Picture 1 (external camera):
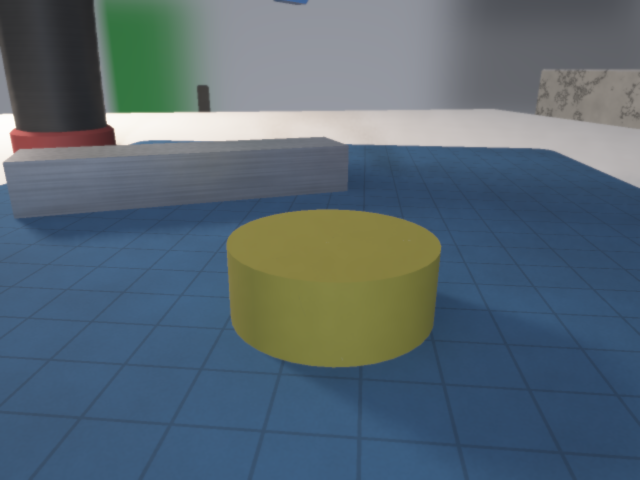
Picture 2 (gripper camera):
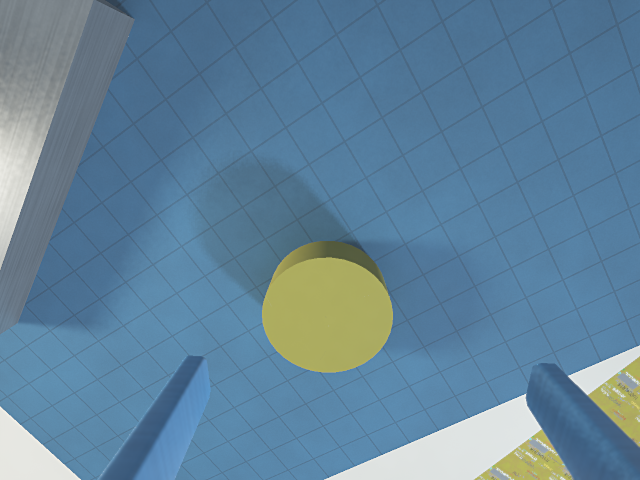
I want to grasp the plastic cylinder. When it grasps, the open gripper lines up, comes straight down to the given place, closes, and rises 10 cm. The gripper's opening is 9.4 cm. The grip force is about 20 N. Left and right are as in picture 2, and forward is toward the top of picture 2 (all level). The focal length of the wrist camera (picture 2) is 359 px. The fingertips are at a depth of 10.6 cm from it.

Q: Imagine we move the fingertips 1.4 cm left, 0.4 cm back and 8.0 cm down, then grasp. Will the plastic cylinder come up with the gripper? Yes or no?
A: Yes

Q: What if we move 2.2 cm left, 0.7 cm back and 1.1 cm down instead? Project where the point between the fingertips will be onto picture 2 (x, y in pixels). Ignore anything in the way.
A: (297, 372)

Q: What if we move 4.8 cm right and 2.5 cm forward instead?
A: (549, 306)

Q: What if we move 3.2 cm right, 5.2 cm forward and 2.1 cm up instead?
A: (554, 231)

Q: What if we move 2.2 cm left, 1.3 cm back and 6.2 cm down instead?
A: (306, 309)

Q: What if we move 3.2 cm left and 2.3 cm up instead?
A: (239, 441)

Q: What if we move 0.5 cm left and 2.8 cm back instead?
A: (346, 450)

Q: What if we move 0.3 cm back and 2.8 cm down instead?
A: (359, 333)

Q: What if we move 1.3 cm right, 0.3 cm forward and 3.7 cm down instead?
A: (392, 309)
